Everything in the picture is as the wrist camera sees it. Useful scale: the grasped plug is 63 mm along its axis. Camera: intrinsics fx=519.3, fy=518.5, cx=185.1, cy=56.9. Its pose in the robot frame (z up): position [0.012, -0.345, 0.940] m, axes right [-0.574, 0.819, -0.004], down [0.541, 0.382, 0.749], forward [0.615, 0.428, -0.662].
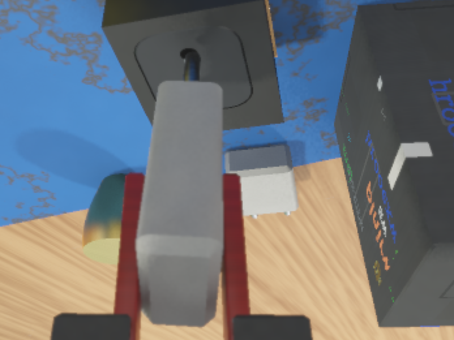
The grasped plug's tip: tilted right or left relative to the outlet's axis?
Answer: right
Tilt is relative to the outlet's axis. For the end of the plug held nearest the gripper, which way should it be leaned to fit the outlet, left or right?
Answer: right
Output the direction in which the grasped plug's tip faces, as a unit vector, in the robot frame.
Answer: [0.11, 0.14, -0.98]
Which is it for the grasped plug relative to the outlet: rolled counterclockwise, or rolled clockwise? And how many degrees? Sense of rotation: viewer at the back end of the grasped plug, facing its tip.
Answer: 14.0 degrees clockwise
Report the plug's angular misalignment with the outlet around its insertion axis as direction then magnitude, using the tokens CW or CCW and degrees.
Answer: CW 14.0
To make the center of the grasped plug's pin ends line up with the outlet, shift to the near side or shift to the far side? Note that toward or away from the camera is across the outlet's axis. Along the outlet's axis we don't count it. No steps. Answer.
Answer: far side
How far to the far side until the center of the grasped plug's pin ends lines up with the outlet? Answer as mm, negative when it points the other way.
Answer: +5
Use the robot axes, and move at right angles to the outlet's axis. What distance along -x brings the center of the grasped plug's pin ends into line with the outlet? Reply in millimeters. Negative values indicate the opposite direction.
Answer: -3
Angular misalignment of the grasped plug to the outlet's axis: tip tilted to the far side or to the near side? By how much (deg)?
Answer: 10.1 degrees to the far side
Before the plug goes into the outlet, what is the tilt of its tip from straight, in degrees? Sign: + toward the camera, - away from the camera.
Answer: -10.1°
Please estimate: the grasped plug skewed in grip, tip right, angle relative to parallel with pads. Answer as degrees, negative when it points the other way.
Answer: +2.9
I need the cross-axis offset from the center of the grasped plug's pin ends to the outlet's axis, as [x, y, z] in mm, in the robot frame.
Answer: [3.4, 3.9, 0.0]
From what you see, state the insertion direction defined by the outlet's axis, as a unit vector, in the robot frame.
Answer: [0.00, 0.00, -1.00]
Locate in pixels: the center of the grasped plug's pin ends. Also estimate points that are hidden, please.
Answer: [192, 82]
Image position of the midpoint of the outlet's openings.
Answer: [196, 74]
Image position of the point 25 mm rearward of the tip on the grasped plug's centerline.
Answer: [187, 146]
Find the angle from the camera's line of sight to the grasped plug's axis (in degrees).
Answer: 41.3
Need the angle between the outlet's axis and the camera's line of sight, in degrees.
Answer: 50.4
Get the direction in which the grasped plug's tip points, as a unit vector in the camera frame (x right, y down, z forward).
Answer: [0.05, -0.62, 0.78]
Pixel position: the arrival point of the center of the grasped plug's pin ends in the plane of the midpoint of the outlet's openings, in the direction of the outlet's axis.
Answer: [192, 63]
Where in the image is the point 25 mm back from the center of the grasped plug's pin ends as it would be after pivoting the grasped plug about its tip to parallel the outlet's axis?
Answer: [192, 157]
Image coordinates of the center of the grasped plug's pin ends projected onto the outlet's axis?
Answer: [196, 92]
